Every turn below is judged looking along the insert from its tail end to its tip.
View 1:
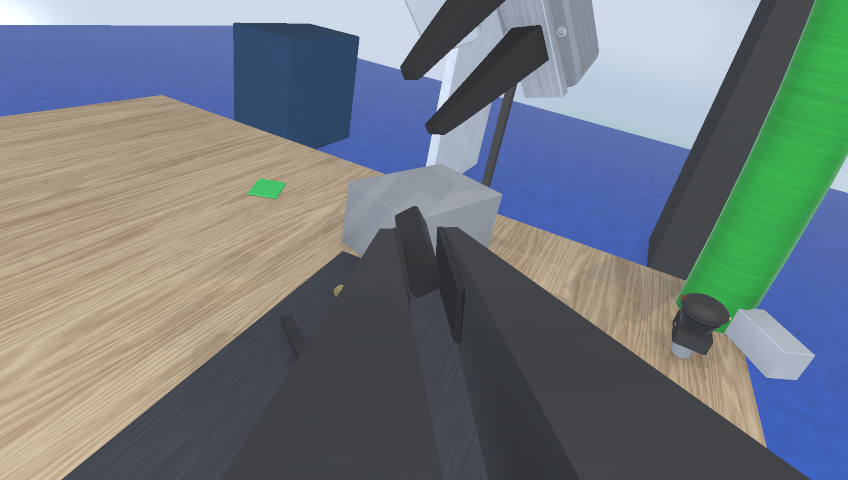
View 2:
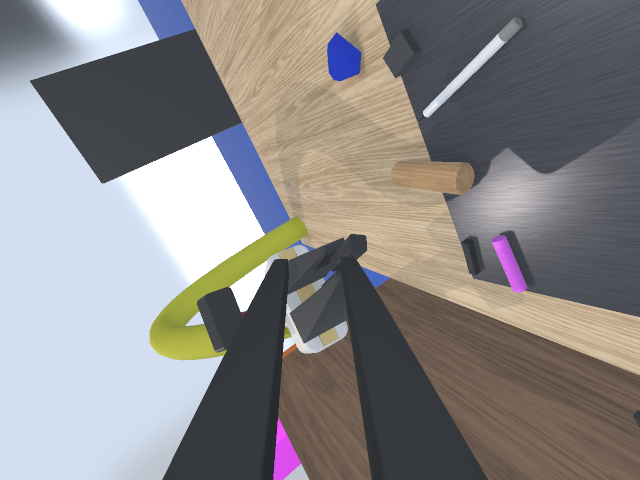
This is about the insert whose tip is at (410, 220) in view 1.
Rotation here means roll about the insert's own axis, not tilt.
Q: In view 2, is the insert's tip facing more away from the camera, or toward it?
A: Toward

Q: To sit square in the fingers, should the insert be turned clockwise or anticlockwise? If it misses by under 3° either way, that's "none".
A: Clockwise
